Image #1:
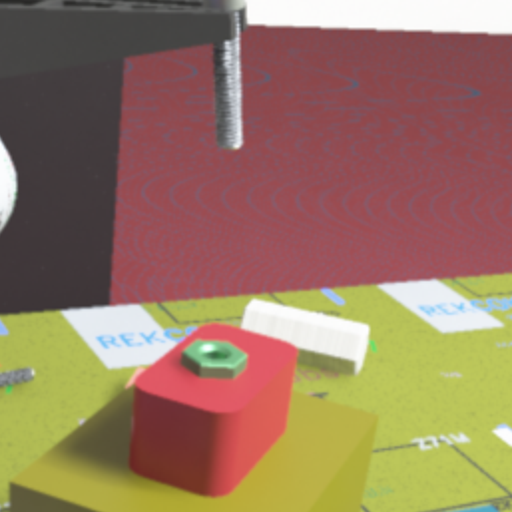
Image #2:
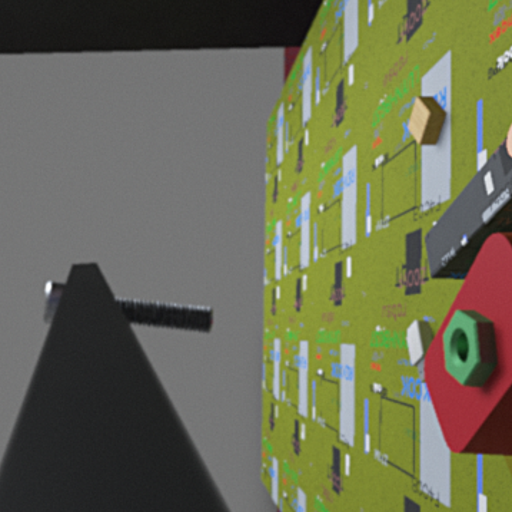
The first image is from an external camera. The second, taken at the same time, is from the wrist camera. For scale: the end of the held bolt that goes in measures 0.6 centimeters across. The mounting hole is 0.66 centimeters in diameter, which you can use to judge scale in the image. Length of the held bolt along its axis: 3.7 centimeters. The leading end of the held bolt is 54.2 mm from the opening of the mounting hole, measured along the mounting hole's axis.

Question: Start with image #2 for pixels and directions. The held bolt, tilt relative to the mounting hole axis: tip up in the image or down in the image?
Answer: Down

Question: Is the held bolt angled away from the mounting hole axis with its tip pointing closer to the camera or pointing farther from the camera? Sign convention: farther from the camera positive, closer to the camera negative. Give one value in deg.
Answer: +11

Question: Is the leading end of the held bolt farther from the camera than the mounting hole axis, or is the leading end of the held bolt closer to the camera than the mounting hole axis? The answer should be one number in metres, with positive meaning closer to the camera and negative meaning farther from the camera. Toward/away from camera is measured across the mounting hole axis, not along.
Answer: +0.005

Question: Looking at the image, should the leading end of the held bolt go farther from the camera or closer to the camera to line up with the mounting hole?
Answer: Farther
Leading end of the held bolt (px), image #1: (228, 144)
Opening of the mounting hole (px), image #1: (214, 352)
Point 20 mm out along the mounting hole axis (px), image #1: (223, 278)
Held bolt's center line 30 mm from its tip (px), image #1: (224, 7)
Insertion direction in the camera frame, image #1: [-0.12, 0.85, 0.51]
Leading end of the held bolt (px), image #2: (209, 320)
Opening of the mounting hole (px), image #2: (459, 347)
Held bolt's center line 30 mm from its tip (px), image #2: (75, 305)
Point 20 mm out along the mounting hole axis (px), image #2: (363, 344)
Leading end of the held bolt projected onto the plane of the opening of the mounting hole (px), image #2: (469, 327)
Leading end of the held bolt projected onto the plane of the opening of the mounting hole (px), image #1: (205, 361)
